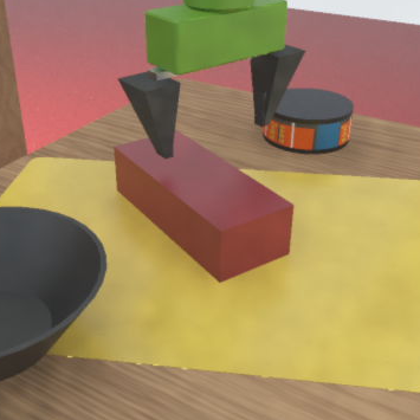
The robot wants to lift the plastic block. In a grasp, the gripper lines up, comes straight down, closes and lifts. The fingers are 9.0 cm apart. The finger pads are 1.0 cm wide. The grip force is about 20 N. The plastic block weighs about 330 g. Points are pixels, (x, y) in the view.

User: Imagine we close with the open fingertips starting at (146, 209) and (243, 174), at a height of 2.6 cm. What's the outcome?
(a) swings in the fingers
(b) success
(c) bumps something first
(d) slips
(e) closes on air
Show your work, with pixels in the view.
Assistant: Way in: clear.
The fingers overlap it by 1.5 cm from their tips.
Width at the pads: 6.0 cm
Once gripped, the pads press on it head-on.
Weight: about 330 g
Center of mass: (195, 196), 0.2 cm horizontally from the middle of where it's gripped
The pads can hold that.
Answer: b
